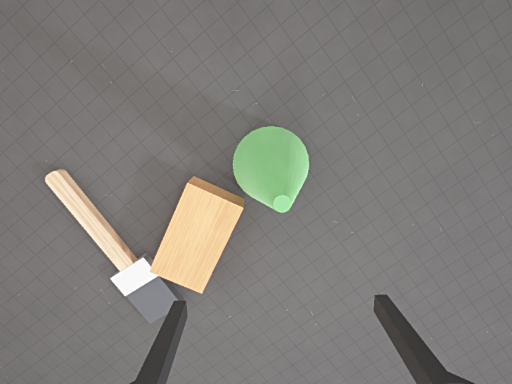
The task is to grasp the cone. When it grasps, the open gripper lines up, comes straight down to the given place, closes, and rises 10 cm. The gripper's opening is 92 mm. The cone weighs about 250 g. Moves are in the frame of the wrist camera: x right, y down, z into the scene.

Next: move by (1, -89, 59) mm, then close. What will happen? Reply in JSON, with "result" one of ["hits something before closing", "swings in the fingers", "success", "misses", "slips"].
{"result": "misses"}

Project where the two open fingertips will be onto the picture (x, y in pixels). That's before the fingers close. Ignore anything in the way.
(207, 144) and (343, 140)
